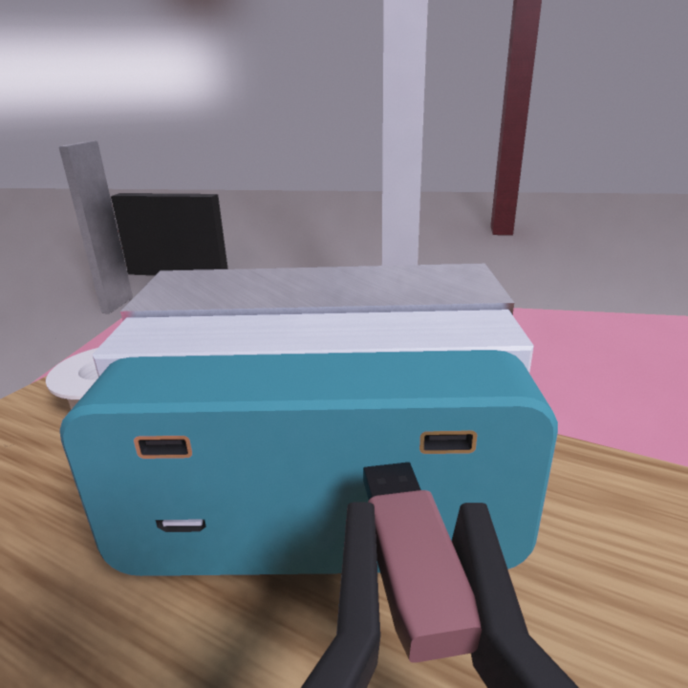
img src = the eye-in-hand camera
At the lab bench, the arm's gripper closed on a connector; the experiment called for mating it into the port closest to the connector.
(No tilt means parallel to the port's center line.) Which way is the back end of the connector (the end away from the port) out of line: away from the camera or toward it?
Away from the camera
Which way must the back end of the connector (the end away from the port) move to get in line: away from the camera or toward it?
Toward it
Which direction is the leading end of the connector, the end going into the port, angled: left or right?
left
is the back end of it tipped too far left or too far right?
right
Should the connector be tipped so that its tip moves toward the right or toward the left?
Its tip should move toward the right.
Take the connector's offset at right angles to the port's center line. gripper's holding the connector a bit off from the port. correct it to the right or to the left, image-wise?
to the right
